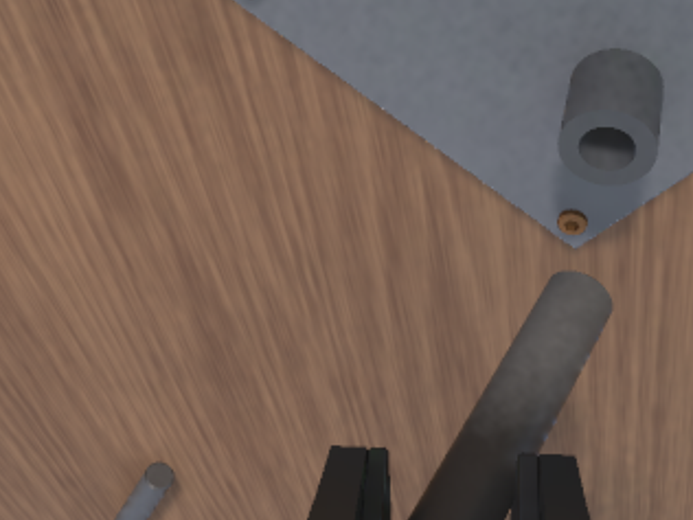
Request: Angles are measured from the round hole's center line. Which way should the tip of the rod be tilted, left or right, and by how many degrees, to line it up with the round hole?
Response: Left, 16 degrees
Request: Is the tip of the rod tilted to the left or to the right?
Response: The tip is tilted to the right.
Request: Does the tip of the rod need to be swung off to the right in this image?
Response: No.
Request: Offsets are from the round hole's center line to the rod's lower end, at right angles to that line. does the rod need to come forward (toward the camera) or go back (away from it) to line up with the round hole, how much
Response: back, 7 mm
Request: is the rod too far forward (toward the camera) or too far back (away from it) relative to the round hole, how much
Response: too far forward, 7 mm
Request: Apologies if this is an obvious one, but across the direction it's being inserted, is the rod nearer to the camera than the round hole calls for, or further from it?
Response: nearer
